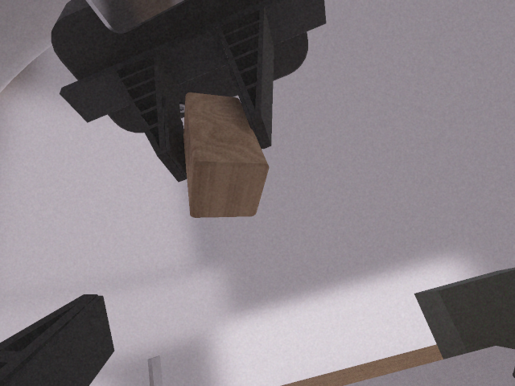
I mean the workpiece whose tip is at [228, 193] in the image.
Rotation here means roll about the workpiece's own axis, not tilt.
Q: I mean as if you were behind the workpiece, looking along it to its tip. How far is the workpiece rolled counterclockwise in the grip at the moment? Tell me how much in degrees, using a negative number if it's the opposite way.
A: 30.0
